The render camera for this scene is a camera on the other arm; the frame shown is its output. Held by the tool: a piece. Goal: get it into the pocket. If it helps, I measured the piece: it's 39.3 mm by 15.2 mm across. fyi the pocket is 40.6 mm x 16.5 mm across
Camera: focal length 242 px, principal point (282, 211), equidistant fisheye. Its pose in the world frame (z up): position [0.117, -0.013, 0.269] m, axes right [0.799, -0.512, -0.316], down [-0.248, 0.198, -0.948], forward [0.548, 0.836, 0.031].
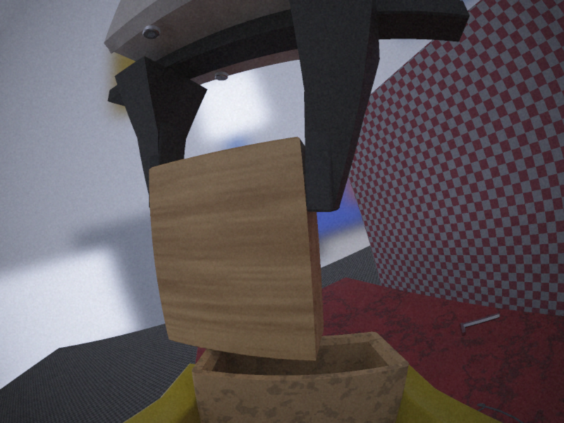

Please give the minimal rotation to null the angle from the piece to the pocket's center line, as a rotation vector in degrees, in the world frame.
[-2, 7, 1]
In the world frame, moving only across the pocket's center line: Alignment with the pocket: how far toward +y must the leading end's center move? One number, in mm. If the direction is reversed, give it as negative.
-11.1
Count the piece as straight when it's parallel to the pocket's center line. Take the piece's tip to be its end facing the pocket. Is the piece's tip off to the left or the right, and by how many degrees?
The right, 5°
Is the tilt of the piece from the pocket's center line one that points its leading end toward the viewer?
No
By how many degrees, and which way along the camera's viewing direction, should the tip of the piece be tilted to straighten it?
5° toward the camera
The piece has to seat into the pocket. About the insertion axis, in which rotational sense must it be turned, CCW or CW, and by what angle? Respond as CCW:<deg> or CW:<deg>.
CCW:16
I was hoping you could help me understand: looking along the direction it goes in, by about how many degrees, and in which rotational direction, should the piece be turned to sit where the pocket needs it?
16° counterclockwise
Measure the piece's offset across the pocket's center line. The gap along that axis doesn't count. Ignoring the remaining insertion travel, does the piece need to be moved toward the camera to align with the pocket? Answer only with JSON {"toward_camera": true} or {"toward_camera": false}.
{"toward_camera": true}
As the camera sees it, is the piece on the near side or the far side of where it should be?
the far side
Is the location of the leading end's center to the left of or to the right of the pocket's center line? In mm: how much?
Left, 14.0 mm
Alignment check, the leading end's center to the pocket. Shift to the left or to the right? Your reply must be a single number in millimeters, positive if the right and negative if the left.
14.0
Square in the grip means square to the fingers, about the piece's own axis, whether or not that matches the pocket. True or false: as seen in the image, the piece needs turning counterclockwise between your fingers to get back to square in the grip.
False
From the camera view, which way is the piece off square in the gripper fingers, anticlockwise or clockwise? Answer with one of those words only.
anticlockwise
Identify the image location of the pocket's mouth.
(300, 355)
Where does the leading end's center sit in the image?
(244, 340)
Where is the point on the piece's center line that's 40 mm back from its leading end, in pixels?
(228, 185)
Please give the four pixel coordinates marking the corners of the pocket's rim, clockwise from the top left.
(225, 339), (368, 336), (391, 361), (209, 367)
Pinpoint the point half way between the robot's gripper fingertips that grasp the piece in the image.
(229, 208)
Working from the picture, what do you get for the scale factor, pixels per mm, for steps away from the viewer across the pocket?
1.8
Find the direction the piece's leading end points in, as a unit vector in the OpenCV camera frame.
[0.08, 1.00, -0.02]
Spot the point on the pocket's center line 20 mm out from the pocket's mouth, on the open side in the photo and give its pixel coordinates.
(301, 277)
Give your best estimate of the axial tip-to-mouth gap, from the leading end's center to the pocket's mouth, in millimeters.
1.9 mm
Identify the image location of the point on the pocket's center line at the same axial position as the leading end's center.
(300, 348)
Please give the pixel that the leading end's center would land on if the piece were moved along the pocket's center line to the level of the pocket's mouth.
(244, 346)
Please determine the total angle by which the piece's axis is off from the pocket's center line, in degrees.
7°
